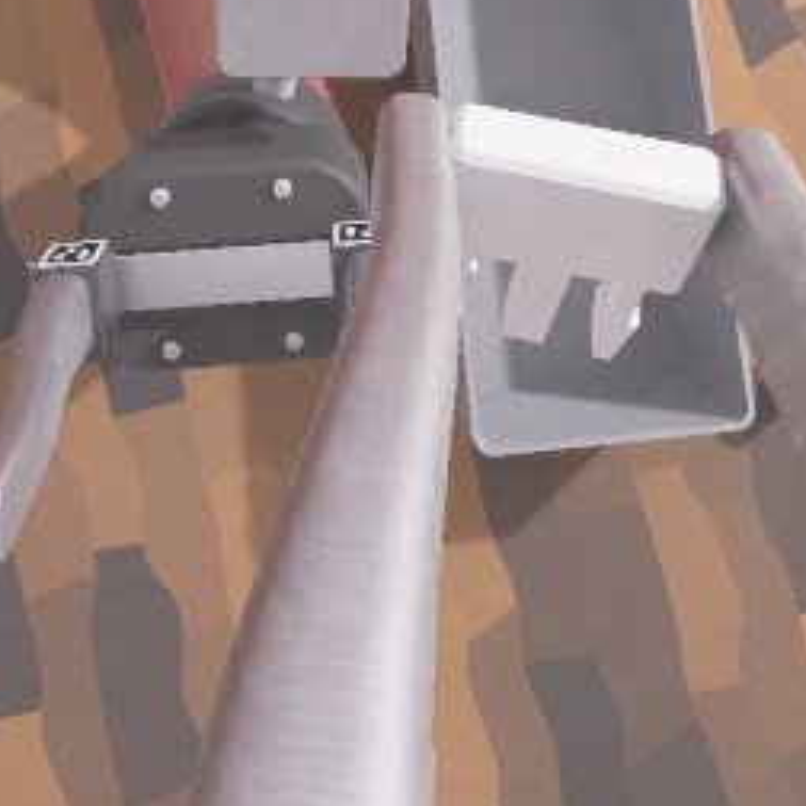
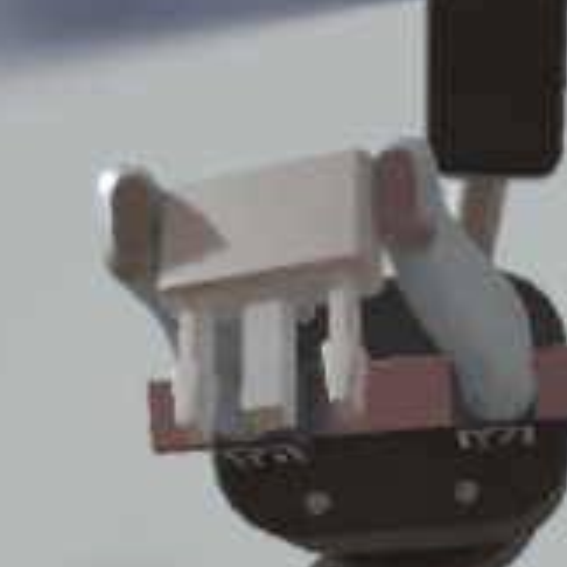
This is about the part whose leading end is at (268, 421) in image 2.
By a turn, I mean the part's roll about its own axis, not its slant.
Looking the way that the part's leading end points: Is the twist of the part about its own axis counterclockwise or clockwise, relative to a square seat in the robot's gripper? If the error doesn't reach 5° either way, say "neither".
Clockwise
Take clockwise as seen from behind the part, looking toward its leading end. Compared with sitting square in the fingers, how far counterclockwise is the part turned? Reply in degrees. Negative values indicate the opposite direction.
-6
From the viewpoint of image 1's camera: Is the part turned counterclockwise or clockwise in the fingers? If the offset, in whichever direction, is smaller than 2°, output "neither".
Clockwise
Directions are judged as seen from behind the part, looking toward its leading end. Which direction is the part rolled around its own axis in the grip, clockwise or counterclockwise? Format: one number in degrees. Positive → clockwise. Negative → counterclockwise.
6
